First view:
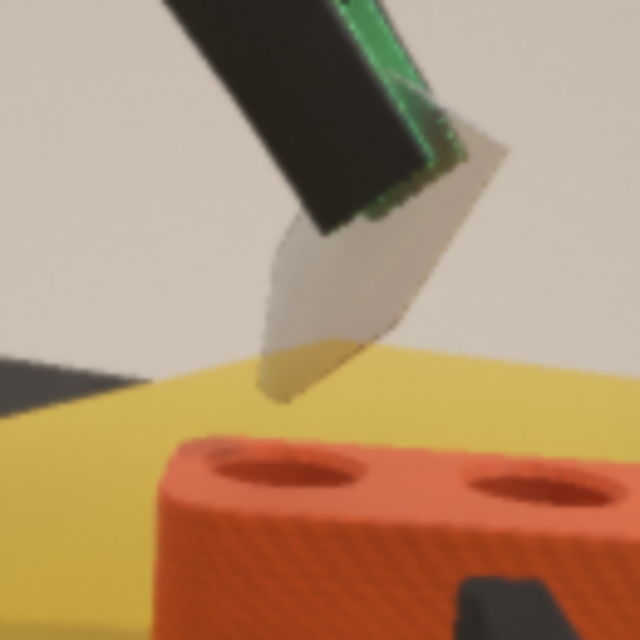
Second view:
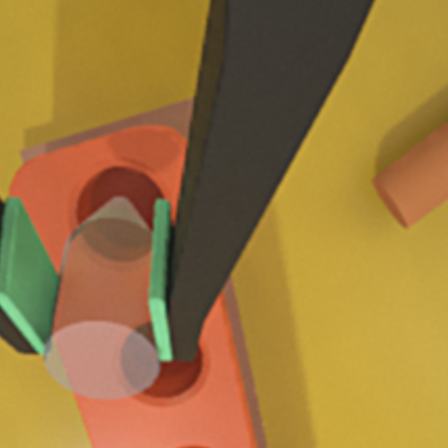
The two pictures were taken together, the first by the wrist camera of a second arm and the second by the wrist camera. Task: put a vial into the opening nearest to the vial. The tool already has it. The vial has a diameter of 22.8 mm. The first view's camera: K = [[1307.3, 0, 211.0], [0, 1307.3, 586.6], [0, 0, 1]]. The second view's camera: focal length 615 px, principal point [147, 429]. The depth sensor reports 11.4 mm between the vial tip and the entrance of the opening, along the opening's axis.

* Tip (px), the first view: [271, 394]
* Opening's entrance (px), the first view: [285, 465]
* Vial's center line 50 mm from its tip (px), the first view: [439, 119]
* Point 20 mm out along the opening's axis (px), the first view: [294, 345]
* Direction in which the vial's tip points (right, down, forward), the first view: [-0.49, 0.77, 0.40]
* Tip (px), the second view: [120, 207]
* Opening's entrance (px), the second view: [120, 216]
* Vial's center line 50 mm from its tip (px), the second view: [102, 356]
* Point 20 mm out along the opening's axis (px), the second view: [110, 227]
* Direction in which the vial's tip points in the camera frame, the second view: [0.04, -0.81, 0.59]
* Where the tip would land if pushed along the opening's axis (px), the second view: [125, 201]
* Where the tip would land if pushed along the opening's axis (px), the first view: [266, 461]
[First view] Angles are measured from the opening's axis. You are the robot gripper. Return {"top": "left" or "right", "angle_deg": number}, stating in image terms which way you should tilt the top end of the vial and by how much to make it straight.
{"top": "left", "angle_deg": 27}
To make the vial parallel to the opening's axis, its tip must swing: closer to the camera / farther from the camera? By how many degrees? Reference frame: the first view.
Closer, 6°
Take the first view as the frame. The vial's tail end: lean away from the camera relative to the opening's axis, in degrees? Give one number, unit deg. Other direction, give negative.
-6
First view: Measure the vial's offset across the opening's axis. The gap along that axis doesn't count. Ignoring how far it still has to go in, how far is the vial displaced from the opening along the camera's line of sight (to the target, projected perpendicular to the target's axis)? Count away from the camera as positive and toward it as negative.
+2 mm
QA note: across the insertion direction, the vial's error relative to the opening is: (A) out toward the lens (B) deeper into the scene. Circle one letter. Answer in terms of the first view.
B
